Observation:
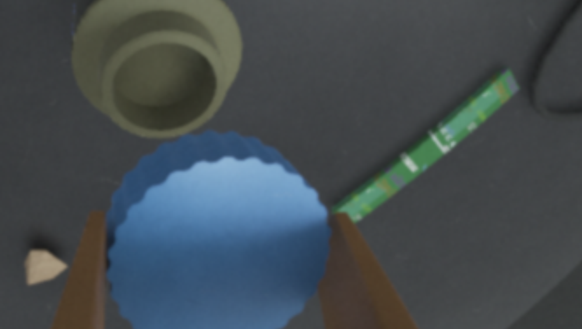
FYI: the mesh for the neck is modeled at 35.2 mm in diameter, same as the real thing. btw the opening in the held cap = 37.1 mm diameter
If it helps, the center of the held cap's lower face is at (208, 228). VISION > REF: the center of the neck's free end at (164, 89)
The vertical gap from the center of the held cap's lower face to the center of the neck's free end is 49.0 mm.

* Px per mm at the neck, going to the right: 3.7
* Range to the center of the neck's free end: 14.8 cm
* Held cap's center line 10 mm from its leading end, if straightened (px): (216, 267)
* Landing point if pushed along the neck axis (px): (176, 92)
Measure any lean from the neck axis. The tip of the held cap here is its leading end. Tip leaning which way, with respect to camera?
Away from the camera.
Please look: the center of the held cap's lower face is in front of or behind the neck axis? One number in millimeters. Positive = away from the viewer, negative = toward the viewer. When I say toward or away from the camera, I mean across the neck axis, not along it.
+1.8
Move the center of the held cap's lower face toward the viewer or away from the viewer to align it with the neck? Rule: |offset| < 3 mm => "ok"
ok
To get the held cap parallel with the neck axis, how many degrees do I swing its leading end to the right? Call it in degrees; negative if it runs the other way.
+5
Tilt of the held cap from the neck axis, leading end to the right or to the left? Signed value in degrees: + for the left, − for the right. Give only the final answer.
+5
